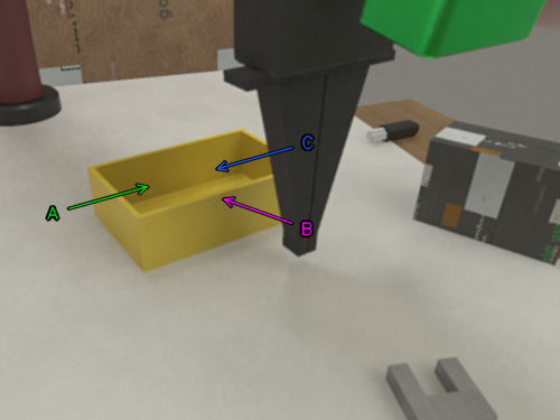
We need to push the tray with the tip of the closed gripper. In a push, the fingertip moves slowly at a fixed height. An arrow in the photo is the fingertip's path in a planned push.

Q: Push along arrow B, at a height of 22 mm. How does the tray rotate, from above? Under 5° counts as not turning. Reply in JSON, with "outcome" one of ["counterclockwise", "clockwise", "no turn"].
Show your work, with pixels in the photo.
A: The push goes from (292, 223) to (224, 199).
In the photo, it goes mostly left.
The center of mass is at (199, 198). Projected to the push's height, it's at (199, 189).
The push's line passes through the center of mass.
Pushing left, through the center of mass, slides it with almost no turn.
Answer: {"outcome": "no turn"}
